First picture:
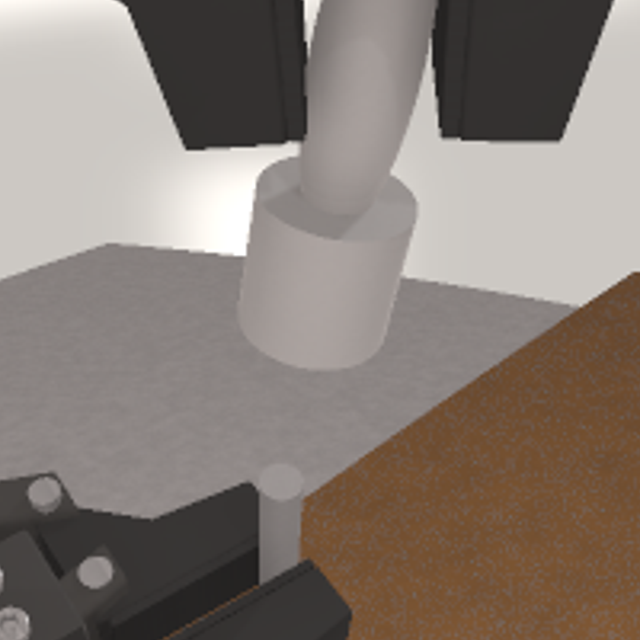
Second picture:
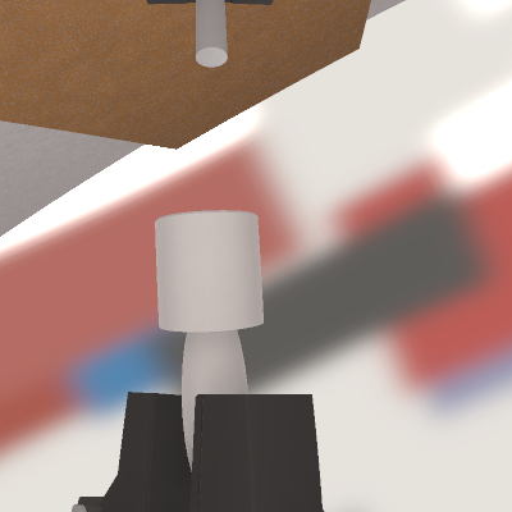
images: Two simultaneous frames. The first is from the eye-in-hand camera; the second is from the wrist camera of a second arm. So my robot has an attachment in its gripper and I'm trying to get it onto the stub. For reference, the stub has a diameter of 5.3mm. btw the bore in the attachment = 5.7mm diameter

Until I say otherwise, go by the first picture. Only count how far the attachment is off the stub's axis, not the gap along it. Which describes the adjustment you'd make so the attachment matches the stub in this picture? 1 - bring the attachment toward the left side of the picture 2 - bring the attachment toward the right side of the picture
1
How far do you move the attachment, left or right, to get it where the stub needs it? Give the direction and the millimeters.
2.3 mm left
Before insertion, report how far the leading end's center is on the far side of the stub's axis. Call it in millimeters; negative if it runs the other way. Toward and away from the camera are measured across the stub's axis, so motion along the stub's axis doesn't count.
+0.4
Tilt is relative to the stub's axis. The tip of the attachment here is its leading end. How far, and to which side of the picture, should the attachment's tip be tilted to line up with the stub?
6° to the right
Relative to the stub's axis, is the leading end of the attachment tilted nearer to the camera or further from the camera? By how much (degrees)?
8° nearer
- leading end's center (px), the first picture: (311, 323)
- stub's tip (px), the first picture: (281, 481)
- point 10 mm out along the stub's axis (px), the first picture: (283, 430)
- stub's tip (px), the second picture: (211, 57)
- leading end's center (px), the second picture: (206, 218)
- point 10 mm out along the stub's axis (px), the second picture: (212, 107)
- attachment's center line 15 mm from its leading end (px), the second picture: (211, 324)
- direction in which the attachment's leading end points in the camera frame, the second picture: [-0.05, -0.98, 0.21]
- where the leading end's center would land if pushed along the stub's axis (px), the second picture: (205, 65)
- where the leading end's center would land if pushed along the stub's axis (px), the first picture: (300, 479)
